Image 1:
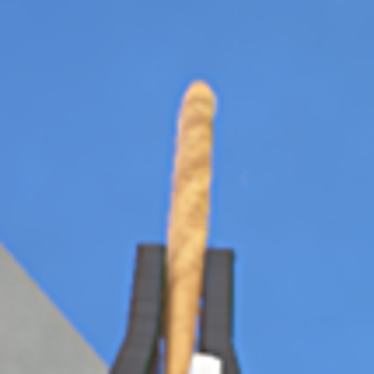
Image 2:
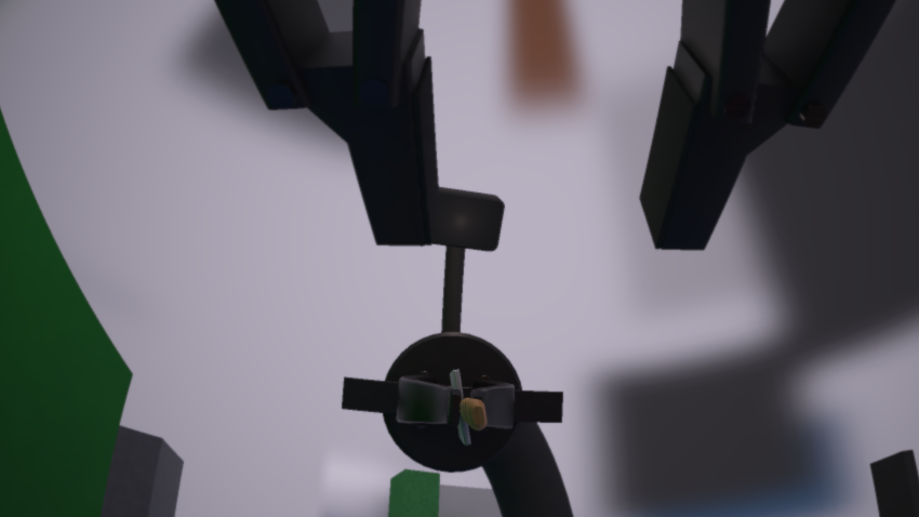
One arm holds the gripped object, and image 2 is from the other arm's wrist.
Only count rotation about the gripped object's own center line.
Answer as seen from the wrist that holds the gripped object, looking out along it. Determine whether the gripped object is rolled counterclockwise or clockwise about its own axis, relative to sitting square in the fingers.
Clockwise

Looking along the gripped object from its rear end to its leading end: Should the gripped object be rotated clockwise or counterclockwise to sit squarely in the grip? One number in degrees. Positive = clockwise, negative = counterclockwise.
-12

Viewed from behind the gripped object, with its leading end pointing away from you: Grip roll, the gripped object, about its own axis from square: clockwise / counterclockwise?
Clockwise
